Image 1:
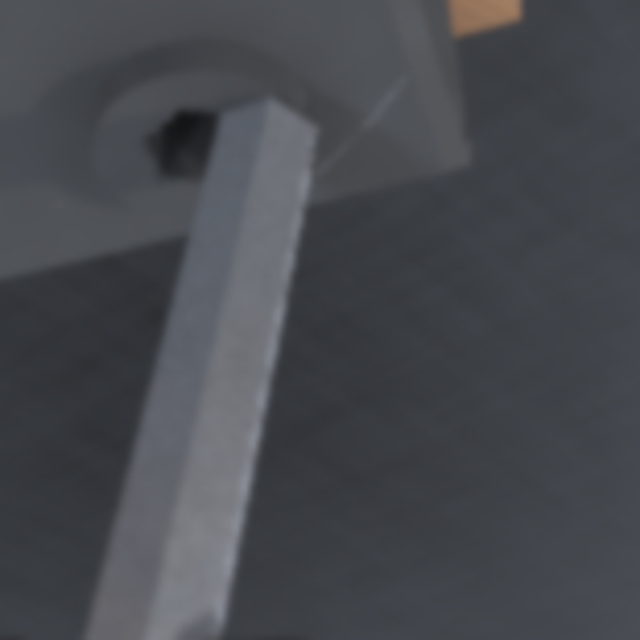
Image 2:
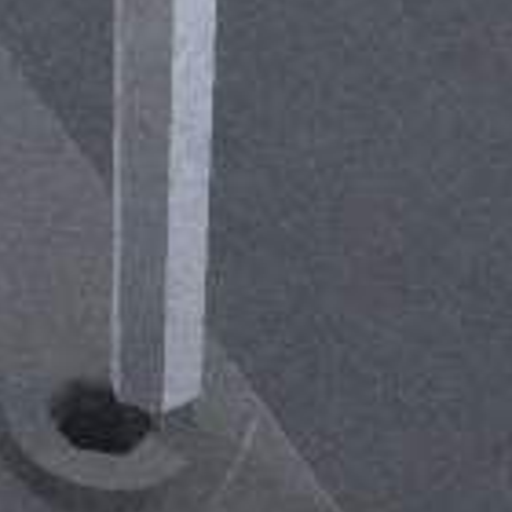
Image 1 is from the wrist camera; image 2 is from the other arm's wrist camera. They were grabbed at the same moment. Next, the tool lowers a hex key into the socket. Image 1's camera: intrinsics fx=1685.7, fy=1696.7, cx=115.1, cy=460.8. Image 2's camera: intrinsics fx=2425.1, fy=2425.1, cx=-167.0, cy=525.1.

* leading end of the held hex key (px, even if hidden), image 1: [267, 138]
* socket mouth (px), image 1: [200, 151]
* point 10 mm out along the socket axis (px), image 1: [202, 262]
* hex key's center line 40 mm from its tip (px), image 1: [165, 585]
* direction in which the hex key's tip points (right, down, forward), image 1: [0.20, -0.72, 0.66]
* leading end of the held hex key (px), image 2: [155, 389]
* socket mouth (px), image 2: [100, 415]
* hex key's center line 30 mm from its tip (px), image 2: [164, 44]
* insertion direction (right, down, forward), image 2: [-0.13, 0.66, 0.74]
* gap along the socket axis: 0.9 mm
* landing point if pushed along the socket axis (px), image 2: [153, 397]
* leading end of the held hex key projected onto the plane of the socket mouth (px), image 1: [266, 128]
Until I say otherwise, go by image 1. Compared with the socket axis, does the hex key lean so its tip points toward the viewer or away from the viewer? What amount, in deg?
away, 11.0 degrees
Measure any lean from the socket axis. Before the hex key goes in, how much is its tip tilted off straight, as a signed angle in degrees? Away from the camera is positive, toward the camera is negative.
+11.0°
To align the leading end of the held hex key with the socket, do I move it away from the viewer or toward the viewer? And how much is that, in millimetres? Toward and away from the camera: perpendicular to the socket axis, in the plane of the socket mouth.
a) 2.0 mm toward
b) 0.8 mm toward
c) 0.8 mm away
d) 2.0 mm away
d
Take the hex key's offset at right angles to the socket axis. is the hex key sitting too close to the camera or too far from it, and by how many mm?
too close to the camera, 2.0 mm
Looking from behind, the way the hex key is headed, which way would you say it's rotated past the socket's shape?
Clockwise.
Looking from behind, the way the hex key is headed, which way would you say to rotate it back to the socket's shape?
Counterclockwise.
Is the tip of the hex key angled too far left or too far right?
Too far right
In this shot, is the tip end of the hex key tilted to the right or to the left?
It's tilted to the right.
